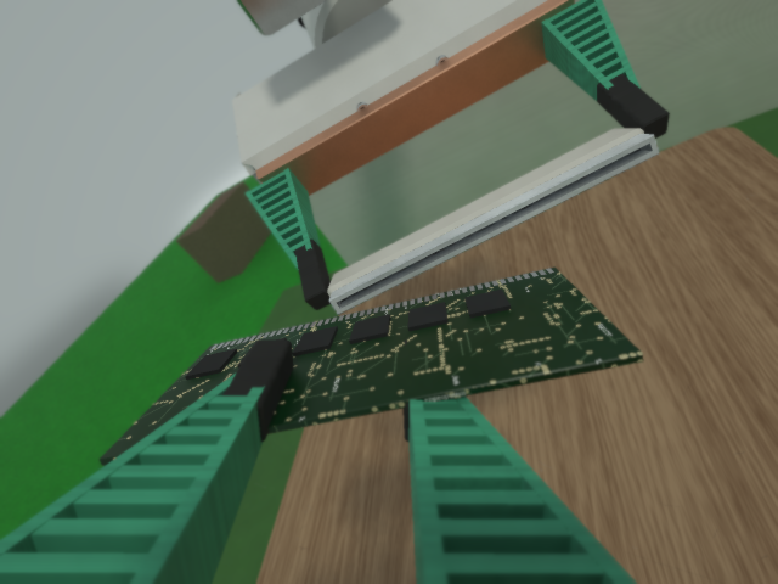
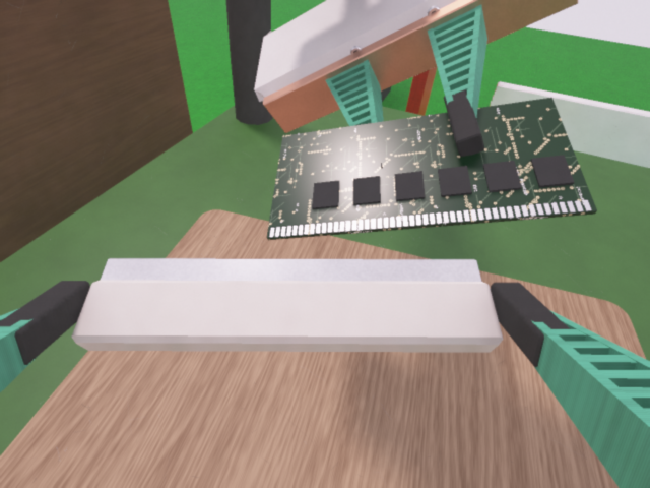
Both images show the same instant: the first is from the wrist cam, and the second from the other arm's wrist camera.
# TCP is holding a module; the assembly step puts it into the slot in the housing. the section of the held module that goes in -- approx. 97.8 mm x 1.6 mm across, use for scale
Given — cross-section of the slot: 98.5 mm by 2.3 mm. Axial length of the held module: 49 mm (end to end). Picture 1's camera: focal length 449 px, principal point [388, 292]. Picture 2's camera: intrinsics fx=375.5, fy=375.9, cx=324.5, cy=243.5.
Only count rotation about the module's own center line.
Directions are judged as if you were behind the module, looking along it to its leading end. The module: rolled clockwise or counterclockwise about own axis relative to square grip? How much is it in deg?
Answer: 15° counterclockwise
